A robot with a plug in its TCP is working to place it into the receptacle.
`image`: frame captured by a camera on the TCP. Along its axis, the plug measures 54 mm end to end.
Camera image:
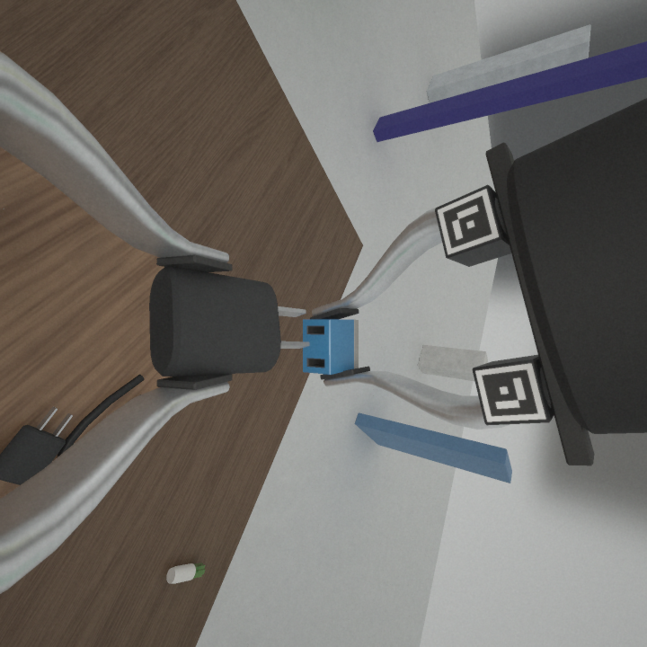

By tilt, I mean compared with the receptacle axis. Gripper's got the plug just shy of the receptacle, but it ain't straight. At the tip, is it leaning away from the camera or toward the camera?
Toward
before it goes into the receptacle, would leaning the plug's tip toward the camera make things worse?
yes
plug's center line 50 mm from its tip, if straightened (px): (192, 332)
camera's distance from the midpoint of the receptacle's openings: 13.7 cm
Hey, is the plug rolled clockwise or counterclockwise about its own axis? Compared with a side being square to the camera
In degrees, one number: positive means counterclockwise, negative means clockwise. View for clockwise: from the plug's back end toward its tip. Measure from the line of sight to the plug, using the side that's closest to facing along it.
+15
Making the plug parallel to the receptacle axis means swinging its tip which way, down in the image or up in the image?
up
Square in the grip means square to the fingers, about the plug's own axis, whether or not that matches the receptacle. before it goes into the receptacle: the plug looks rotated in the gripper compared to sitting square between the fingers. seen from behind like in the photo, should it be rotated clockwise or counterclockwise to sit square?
clockwise
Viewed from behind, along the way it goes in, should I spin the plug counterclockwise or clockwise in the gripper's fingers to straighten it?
clockwise
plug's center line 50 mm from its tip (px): (173, 320)
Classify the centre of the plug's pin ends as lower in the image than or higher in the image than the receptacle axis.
higher
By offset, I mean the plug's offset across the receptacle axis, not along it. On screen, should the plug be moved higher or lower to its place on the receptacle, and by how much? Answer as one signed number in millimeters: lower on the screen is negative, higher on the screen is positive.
-7 mm
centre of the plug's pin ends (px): (302, 329)
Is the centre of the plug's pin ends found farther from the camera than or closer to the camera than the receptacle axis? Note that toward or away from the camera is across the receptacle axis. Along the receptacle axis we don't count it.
farther
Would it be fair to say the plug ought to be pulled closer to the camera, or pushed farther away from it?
pulled
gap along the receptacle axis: 3 mm
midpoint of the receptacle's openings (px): (315, 346)
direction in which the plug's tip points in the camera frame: [0.70, 0.06, 0.71]
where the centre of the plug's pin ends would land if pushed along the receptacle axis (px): (306, 329)
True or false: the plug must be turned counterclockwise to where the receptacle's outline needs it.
False
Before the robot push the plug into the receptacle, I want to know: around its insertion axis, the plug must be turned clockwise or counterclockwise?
Clockwise
